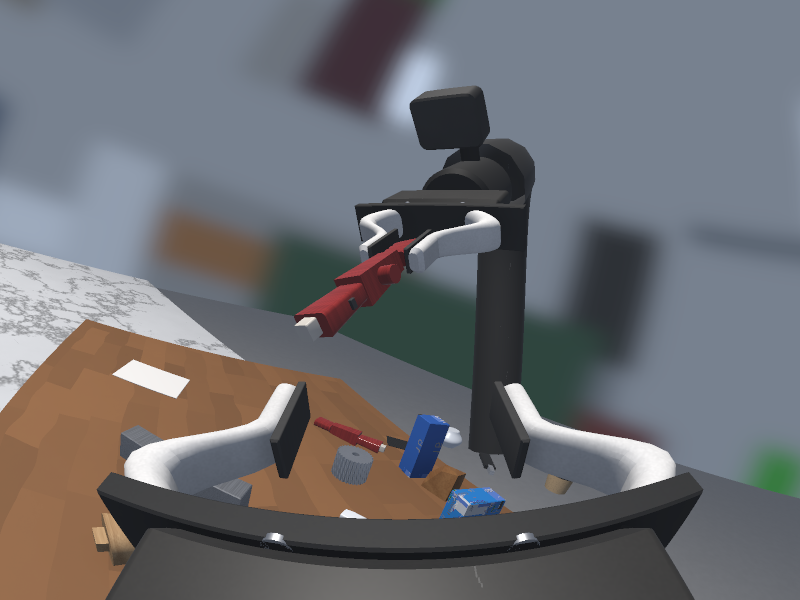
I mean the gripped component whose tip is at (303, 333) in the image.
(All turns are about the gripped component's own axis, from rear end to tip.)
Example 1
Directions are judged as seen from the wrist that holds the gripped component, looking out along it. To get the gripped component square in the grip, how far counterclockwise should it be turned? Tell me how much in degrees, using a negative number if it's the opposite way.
13

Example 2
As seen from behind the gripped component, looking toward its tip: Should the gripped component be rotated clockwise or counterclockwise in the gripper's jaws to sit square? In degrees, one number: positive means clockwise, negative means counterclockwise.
-13

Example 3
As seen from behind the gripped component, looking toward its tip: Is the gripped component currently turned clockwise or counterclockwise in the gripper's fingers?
Clockwise

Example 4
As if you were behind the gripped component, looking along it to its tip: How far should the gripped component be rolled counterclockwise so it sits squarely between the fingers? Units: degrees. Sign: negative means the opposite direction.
13

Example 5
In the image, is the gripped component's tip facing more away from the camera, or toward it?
Toward
